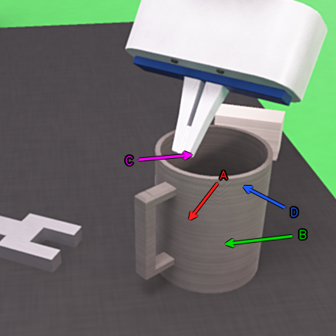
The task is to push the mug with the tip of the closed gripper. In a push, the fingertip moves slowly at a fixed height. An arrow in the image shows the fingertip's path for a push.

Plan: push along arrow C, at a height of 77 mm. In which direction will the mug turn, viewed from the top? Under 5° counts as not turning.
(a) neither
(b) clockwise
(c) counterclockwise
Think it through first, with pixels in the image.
The push goes from (139, 159) to (190, 154).
In the image, it goes mostly right.
The center of mass is at (203, 218). Projected to the push's height, it's at (206, 181).
The push's line passes above the center of mass.
Pushing right, above the center of mass, turns it clockwise.
Answer: b
